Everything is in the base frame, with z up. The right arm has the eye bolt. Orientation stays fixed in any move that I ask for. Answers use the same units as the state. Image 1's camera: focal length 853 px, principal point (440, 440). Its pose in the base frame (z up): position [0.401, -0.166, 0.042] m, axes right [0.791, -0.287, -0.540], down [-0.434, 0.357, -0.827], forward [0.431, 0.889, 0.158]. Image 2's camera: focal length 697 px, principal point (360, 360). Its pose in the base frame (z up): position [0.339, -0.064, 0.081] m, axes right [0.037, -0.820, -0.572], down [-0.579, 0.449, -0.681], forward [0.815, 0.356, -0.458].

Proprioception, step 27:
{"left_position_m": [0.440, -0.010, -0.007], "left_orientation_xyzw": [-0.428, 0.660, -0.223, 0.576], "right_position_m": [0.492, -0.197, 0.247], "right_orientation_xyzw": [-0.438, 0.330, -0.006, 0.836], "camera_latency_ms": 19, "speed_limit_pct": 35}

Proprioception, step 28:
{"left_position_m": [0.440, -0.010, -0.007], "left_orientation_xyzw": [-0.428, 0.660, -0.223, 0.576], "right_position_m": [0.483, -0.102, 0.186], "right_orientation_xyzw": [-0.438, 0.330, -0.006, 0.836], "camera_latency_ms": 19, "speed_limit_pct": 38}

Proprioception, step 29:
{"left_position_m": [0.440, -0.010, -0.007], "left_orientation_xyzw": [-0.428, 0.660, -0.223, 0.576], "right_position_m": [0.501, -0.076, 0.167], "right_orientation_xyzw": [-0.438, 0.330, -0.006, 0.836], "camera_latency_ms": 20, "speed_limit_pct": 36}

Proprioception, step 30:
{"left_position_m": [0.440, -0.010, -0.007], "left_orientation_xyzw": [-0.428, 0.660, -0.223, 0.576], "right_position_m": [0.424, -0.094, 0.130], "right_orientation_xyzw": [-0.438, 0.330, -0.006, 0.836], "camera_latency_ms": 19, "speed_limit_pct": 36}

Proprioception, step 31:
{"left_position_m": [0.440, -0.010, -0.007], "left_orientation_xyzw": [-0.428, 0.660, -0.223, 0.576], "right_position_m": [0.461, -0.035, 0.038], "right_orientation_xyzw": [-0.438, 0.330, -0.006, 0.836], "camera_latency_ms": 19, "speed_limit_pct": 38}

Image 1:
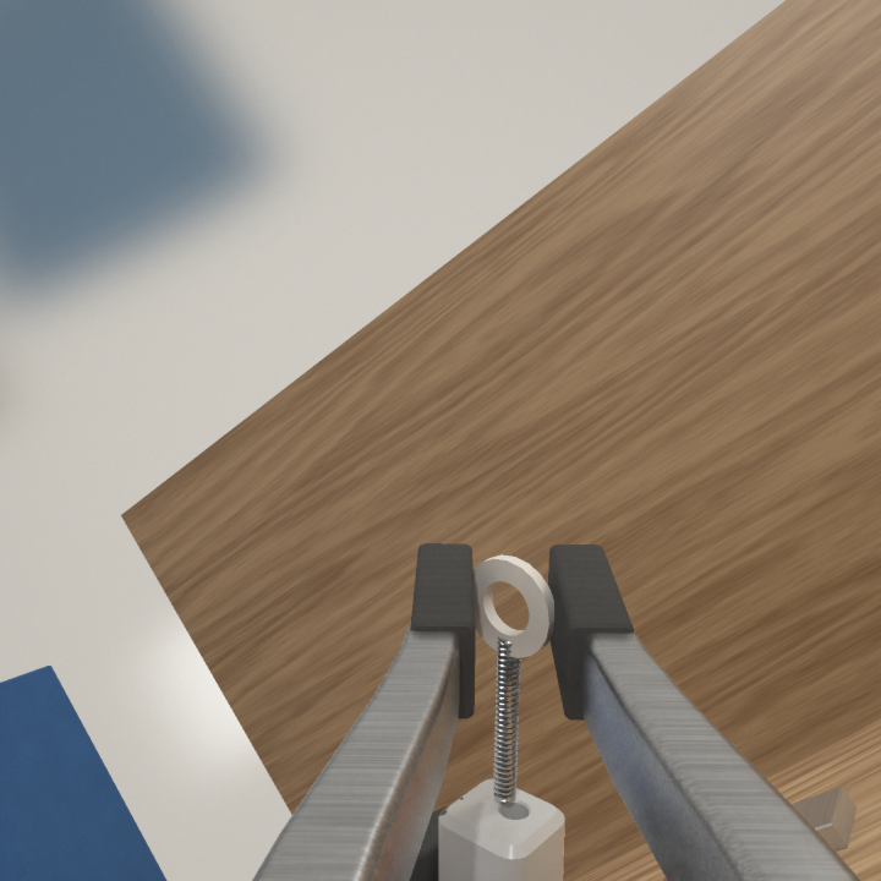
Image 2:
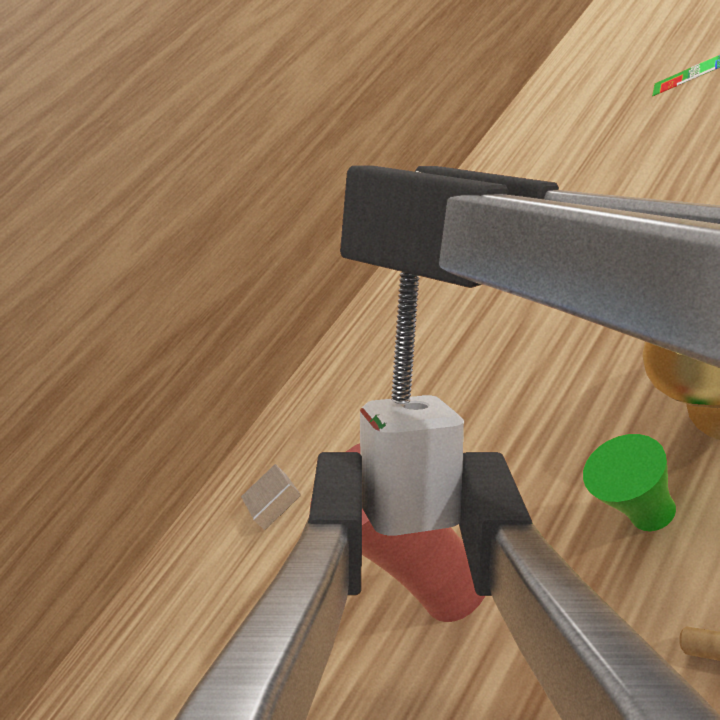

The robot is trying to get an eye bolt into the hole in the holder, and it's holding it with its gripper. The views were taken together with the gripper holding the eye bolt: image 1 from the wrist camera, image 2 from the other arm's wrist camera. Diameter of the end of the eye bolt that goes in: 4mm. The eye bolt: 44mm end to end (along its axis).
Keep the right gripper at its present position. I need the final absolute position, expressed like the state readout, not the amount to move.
[0.461, -0.035, 0.038]

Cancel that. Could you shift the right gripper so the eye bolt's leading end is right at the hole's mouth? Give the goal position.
[0.461, -0.037, 0.036]

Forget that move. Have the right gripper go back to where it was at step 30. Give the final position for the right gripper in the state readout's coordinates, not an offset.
[0.424, -0.094, 0.130]
